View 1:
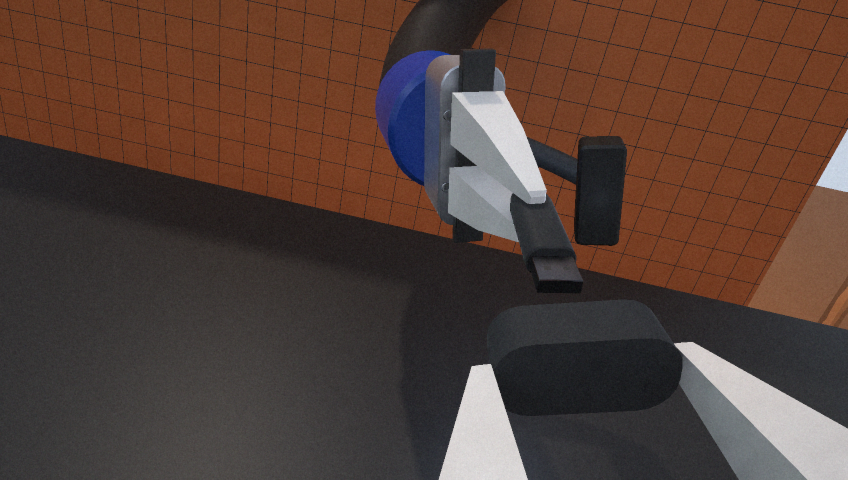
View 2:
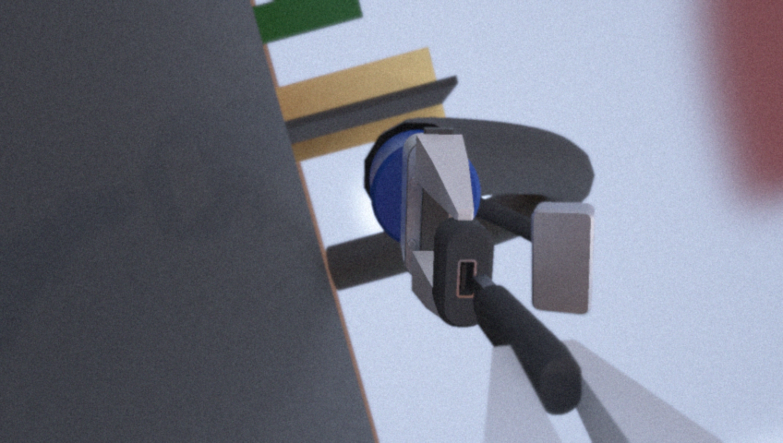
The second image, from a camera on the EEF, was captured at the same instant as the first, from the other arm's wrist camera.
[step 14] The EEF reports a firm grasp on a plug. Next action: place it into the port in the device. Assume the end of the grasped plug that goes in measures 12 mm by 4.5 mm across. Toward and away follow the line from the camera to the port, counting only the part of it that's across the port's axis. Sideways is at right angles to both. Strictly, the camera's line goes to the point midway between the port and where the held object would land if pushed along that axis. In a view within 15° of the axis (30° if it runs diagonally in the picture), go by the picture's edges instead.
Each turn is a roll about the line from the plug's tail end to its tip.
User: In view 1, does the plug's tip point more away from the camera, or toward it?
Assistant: Toward

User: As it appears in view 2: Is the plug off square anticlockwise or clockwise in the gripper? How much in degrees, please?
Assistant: 0°
